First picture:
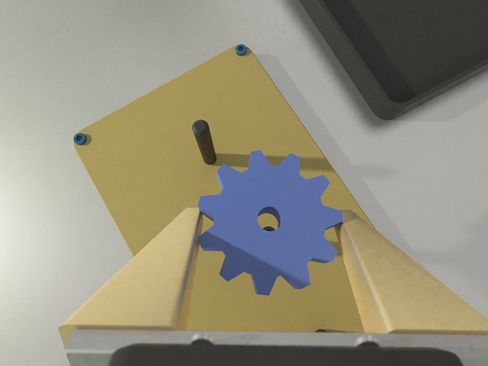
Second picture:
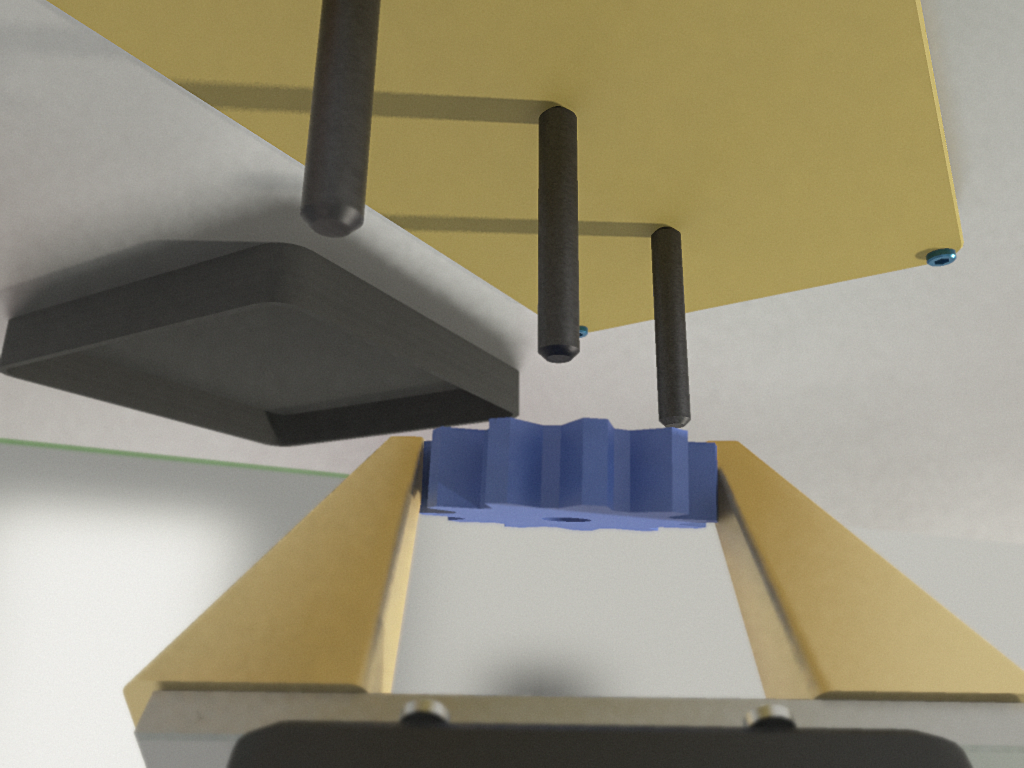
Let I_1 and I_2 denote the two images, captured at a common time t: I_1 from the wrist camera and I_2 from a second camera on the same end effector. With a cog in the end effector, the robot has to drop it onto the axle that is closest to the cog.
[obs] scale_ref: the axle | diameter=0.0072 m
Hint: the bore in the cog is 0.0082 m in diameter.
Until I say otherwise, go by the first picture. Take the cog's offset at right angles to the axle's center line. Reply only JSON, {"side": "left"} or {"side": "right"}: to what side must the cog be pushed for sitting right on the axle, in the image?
{"side": "right"}
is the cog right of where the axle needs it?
no
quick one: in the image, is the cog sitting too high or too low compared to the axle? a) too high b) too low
a
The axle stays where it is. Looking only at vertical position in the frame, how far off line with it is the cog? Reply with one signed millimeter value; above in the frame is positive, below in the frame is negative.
+2.5 mm
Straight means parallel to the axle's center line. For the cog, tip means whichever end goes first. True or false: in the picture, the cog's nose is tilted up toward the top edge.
False
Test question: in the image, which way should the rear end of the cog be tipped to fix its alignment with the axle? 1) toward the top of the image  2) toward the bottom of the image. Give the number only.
2
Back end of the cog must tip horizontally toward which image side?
Left
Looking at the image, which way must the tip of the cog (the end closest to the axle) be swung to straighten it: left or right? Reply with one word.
right
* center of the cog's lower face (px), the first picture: (266, 224)
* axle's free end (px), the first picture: (268, 235)
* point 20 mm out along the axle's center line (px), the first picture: (272, 229)
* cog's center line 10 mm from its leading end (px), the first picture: (269, 219)
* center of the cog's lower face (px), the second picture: (568, 447)
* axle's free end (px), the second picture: (558, 359)
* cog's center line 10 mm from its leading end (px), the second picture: (566, 507)
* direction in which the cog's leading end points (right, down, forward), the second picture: [0.04, -0.97, 0.25]
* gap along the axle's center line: 14.7 mm
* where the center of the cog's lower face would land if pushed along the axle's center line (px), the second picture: (567, 363)
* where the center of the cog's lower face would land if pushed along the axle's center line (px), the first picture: (264, 228)
